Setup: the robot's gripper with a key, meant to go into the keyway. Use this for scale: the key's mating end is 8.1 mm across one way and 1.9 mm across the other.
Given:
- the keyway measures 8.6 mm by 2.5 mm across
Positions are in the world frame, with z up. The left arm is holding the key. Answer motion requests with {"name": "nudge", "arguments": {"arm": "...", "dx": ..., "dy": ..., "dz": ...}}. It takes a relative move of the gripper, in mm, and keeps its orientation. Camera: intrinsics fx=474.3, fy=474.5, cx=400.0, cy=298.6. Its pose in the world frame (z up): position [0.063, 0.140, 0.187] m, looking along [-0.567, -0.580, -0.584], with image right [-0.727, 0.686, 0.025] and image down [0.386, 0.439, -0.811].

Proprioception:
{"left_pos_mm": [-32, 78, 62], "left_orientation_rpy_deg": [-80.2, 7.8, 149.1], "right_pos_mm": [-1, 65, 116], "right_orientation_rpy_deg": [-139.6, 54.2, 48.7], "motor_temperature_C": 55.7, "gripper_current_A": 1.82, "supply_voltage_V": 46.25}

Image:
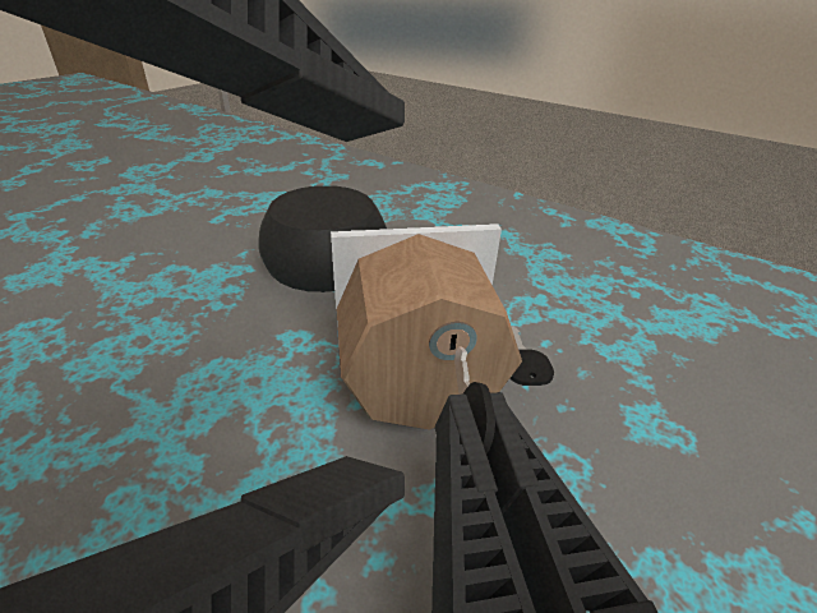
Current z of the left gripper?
62 mm

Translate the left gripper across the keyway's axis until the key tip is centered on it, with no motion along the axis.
{"name": "nudge", "arguments": {"arm": "left", "dx": 0, "dy": 0, "dz": -4}}
